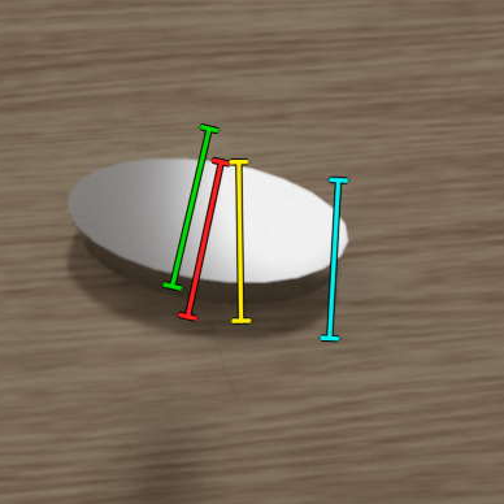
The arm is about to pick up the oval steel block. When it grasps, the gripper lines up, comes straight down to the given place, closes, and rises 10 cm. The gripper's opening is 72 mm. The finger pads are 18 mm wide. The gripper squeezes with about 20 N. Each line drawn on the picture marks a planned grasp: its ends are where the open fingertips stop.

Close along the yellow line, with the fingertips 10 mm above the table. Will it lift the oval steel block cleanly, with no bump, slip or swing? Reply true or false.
true
